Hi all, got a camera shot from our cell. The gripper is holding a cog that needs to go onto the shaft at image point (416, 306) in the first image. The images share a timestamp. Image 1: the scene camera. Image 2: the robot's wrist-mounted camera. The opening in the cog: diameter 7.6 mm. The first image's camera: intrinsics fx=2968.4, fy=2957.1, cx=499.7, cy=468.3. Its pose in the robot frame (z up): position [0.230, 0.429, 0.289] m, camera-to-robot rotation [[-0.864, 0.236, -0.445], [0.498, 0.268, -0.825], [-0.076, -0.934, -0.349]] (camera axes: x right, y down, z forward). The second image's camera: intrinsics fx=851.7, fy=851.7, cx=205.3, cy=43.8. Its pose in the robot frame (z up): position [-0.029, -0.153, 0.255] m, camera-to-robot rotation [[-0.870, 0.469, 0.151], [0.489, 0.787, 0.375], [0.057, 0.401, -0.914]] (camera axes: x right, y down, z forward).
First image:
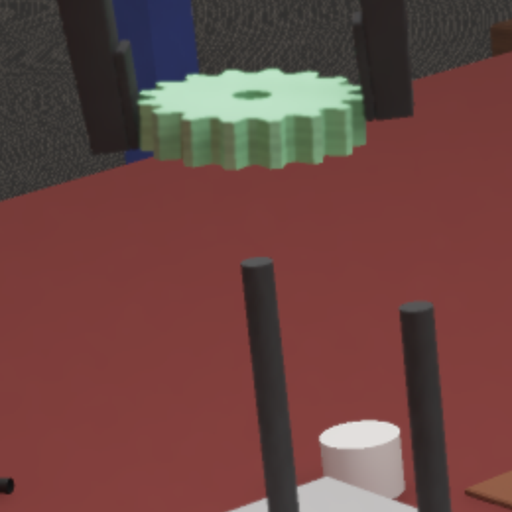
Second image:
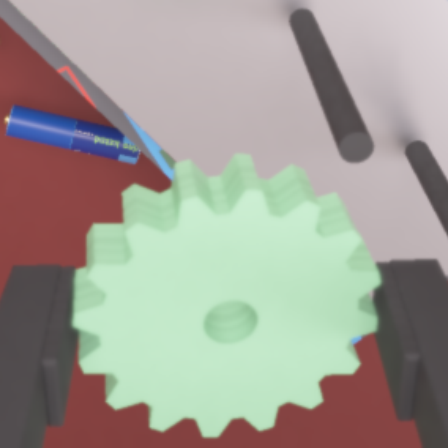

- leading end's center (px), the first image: [253, 141]
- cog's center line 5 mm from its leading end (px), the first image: [252, 115]
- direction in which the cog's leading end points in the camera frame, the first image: [0.01, 0.94, 0.35]
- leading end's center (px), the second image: [221, 279]
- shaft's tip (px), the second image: [356, 148]
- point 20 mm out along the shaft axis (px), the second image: [382, 209]
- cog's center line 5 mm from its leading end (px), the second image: [226, 302]
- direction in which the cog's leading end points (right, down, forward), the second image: [-0.12, -0.40, 0.91]
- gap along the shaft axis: 35.5 mm
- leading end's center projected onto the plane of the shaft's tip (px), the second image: [207, 155]
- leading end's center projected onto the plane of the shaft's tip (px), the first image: [272, 318]
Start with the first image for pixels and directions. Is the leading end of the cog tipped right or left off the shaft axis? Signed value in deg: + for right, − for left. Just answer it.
-3.9
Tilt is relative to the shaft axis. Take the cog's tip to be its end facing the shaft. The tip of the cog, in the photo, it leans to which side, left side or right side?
left
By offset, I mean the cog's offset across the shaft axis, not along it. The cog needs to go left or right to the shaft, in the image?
Right
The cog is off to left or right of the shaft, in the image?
Left
